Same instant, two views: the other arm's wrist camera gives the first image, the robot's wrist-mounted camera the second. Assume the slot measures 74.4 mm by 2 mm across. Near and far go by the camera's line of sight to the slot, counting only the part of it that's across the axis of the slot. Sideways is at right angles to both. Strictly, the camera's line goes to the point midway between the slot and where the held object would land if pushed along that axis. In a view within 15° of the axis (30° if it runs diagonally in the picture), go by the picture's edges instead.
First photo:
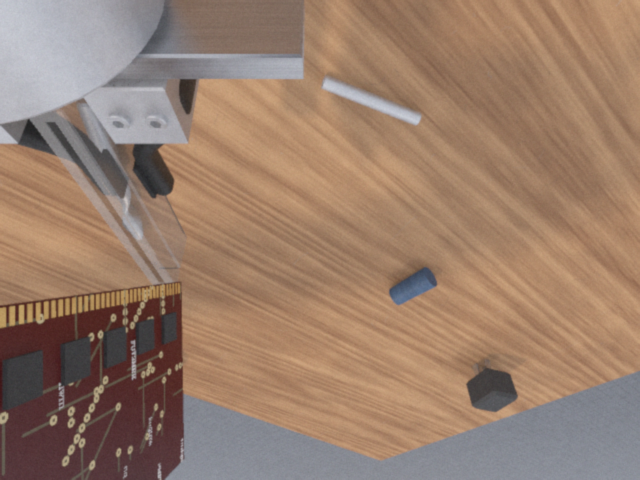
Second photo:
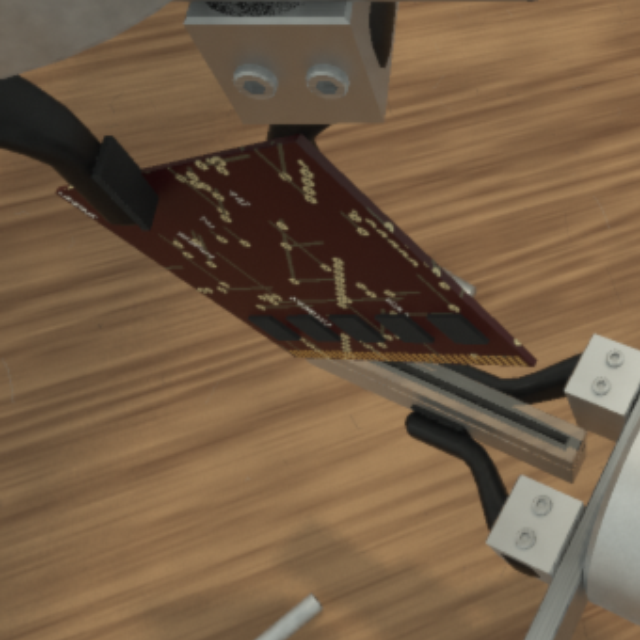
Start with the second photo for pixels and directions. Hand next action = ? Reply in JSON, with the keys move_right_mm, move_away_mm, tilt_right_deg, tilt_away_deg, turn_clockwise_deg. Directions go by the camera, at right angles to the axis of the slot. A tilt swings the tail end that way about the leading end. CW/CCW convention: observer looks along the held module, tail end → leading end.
{"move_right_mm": 3.3, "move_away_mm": 2.4, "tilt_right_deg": 19, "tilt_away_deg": -26, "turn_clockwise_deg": 8}

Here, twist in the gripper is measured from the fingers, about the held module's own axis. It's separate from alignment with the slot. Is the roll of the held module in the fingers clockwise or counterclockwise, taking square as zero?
clockwise

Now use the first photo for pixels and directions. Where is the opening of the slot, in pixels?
[120, 223]

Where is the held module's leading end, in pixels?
[112, 290]

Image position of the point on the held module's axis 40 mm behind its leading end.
[114, 444]

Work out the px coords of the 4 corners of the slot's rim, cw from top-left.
[48, 126], [57, 126], [163, 281], [158, 281]

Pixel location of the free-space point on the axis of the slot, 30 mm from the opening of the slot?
[87, 318]

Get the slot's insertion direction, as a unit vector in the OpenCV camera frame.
[0.00, -0.83, 0.56]

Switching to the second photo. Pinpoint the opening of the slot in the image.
[429, 378]

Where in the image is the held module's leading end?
[402, 359]

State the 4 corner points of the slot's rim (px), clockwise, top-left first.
[306, 318], [564, 434], [560, 442], [302, 325]

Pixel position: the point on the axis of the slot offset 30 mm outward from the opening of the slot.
[404, 328]

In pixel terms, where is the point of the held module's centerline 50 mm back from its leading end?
[215, 212]

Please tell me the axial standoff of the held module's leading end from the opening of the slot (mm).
22 mm

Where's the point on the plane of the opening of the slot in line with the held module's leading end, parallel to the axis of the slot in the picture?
[421, 393]

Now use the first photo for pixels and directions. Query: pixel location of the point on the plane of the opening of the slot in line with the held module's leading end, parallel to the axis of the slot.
[134, 222]
